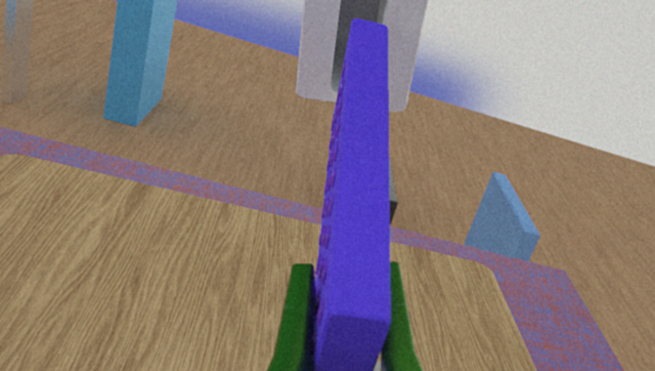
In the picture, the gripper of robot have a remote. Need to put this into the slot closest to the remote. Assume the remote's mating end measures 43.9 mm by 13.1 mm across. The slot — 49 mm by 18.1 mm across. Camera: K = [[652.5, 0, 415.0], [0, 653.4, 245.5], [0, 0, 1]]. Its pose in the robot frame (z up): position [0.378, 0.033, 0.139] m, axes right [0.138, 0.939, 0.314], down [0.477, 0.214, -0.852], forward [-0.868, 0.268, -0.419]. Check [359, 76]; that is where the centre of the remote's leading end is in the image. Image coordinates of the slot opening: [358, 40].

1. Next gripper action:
Swing the remote's rear end 3.5° closer to the camera, pivoting on its tip. Twist it 3.0° counterclockwise, as seen from its rear end. Move the remote 3 mm closer to the camera. Then guide it straight in.

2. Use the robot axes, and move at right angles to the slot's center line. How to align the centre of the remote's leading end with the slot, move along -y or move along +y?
-y

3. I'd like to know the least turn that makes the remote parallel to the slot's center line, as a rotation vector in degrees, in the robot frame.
[0, -4, 1]

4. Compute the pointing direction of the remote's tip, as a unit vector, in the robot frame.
[-0.96, 0.01, 0.27]

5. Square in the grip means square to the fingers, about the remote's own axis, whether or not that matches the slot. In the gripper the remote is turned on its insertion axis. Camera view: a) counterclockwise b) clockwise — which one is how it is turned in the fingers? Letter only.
b

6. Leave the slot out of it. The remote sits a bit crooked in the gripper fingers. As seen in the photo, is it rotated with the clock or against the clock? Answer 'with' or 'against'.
with

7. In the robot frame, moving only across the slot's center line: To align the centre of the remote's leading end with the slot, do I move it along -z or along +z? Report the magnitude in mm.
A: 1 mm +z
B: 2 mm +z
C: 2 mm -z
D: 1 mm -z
B

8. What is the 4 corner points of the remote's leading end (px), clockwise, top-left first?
[353, 18], [387, 26], [363, 127], [333, 121]

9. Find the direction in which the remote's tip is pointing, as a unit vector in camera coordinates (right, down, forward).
[-0.03, -0.69, 0.72]

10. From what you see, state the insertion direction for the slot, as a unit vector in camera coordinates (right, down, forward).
[-0.07, -0.64, 0.76]

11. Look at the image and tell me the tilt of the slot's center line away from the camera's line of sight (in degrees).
22.6

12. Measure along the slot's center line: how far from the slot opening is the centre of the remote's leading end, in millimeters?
27 mm

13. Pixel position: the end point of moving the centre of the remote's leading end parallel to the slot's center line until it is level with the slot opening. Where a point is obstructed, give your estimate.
[358, 46]
